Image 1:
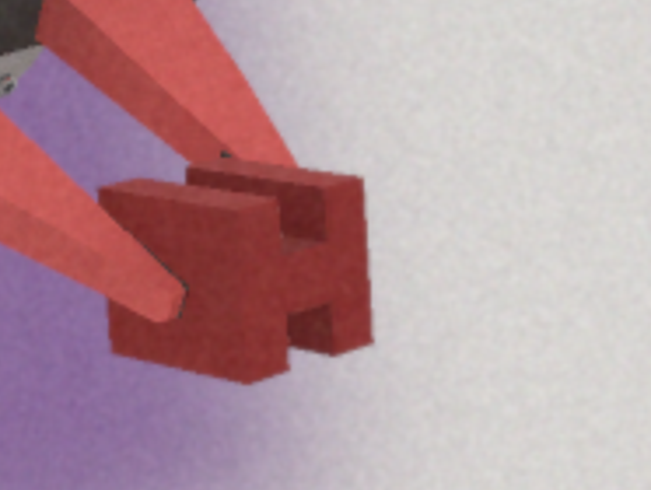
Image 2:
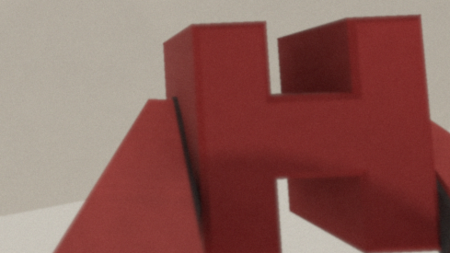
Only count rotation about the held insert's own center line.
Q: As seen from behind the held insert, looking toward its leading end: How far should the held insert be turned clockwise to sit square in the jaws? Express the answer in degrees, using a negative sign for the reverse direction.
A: 4
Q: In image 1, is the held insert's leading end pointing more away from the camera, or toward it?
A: toward
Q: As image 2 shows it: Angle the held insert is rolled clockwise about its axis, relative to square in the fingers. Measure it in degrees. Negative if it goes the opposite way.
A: -4
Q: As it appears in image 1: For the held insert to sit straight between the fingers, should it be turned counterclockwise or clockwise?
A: counterclockwise
